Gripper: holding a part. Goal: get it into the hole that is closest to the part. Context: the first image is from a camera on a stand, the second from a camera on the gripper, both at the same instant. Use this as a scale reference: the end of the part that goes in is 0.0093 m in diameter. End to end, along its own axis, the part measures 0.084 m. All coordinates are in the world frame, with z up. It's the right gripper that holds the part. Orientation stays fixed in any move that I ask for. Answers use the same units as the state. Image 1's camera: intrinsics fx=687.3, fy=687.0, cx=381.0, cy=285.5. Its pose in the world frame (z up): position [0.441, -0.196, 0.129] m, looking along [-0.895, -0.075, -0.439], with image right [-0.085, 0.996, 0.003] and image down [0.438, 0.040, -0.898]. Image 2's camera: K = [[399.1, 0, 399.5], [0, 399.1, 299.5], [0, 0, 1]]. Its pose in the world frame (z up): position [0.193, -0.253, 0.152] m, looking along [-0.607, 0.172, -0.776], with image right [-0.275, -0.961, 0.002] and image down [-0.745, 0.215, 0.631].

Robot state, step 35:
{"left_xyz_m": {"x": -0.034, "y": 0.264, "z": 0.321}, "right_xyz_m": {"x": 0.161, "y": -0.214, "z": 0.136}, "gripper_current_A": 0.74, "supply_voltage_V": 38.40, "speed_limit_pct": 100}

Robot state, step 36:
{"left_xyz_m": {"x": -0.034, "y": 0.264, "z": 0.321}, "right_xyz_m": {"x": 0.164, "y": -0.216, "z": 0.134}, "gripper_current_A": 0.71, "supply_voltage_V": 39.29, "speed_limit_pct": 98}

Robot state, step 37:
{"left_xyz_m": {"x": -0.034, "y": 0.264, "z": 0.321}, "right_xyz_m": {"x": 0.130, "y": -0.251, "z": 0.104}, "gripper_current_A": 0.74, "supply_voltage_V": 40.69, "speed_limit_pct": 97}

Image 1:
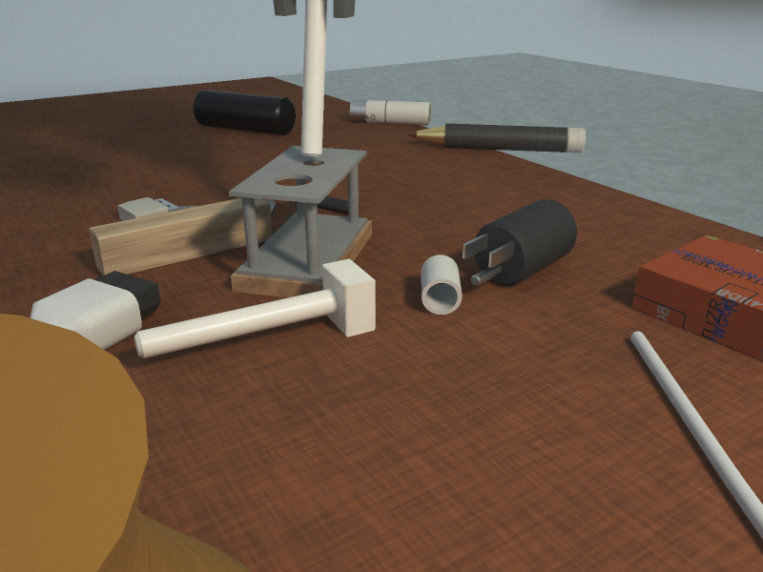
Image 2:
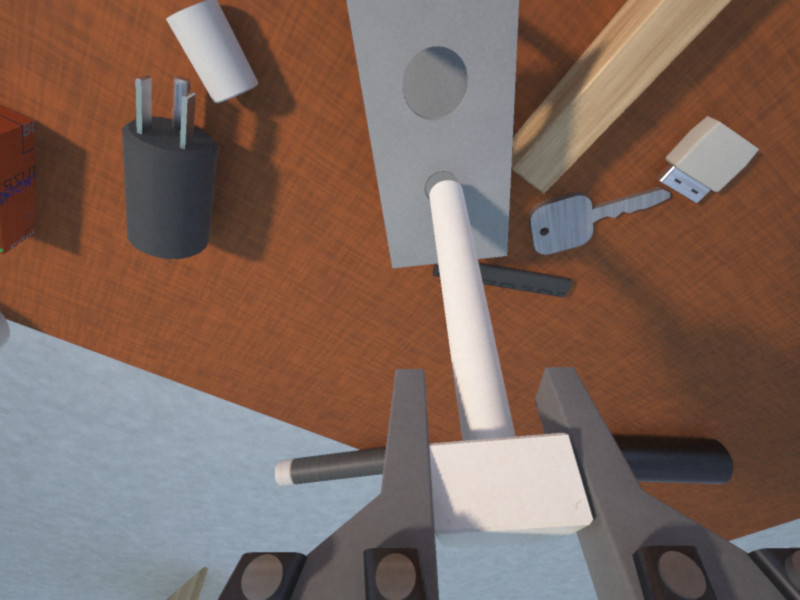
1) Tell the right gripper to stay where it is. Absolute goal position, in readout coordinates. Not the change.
{"x": 0.130, "y": -0.251, "z": 0.104}

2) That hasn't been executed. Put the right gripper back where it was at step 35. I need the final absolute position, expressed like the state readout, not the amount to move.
{"x": 0.161, "y": -0.214, "z": 0.136}
